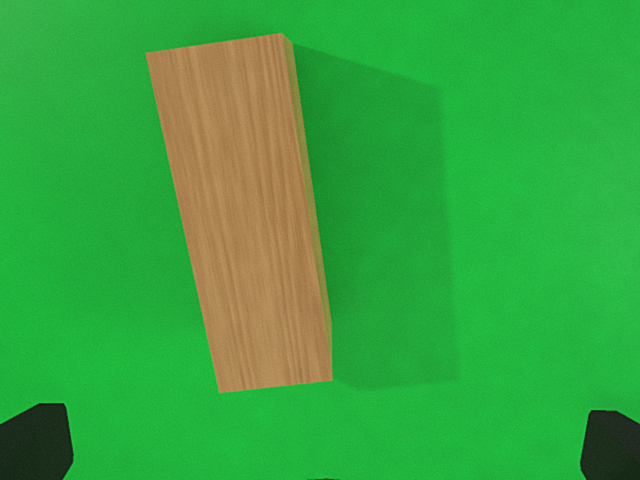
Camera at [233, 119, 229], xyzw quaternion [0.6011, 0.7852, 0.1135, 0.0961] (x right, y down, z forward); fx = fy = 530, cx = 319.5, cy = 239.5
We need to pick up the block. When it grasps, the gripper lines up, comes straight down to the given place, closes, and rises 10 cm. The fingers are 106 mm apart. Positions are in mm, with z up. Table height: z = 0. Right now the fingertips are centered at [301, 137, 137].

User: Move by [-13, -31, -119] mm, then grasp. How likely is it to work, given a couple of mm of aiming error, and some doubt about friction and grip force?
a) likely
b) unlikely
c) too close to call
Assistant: a

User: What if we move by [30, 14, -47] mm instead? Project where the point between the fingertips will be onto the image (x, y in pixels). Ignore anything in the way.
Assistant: [343, 424]

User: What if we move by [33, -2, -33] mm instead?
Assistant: [289, 452]

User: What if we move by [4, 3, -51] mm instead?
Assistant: [332, 339]

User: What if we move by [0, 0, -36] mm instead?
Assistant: [326, 349]
